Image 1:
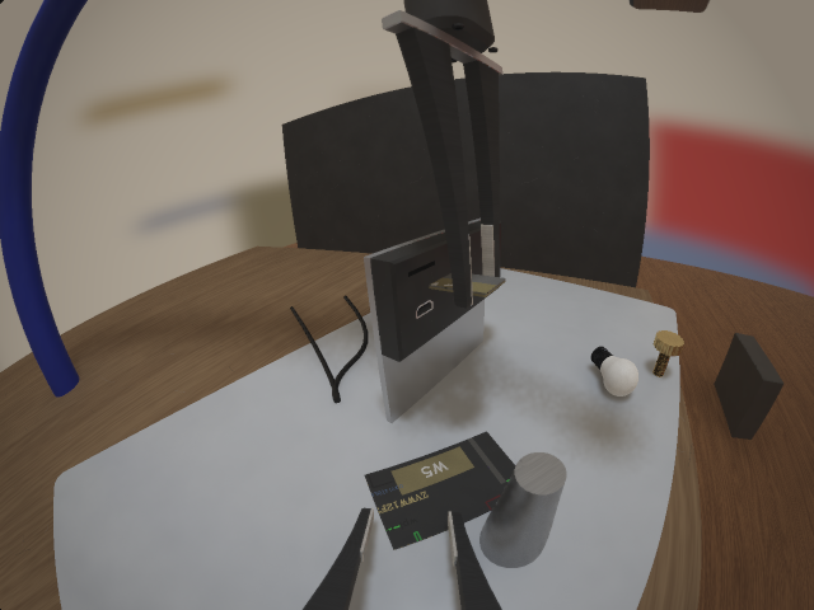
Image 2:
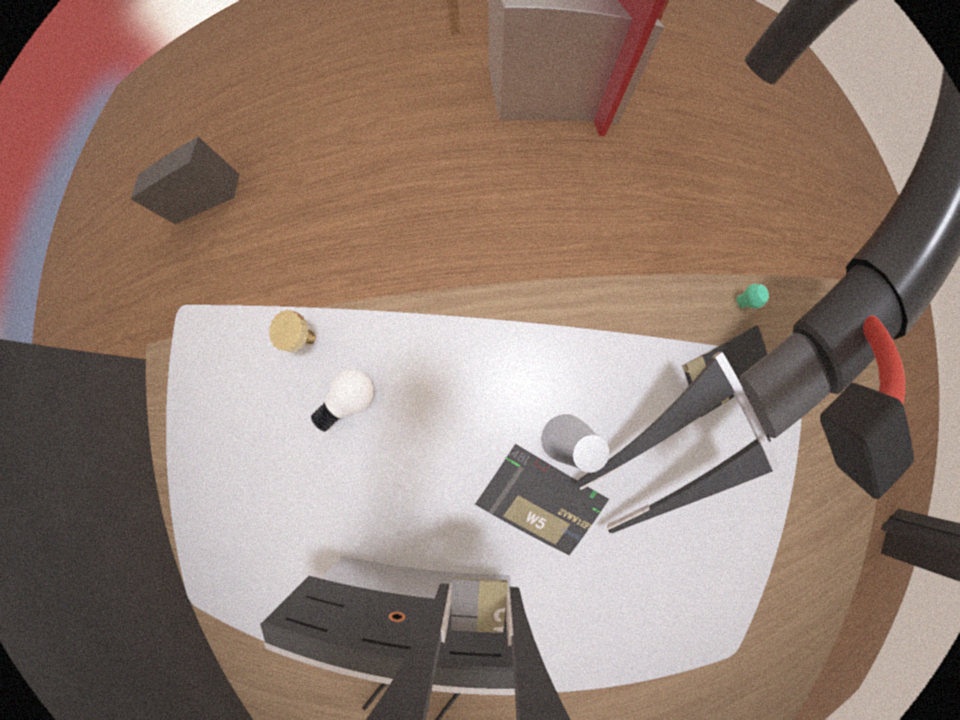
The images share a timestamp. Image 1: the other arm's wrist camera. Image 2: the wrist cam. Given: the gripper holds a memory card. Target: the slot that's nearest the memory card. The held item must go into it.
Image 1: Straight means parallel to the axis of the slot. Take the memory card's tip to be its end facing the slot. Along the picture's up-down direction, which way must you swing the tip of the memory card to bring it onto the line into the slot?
Upward

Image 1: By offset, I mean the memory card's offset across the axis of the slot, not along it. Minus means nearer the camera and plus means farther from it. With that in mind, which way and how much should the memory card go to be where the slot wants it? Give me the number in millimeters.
-1.7 mm

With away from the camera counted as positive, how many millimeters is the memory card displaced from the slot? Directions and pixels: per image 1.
1.7 mm

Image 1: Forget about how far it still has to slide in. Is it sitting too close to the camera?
No

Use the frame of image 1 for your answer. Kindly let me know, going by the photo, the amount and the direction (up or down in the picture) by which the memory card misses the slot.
Down, 4.0 mm

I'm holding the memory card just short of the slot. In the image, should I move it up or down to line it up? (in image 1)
up

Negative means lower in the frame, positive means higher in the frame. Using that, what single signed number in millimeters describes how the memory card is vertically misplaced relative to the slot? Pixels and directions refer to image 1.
-4.0 mm
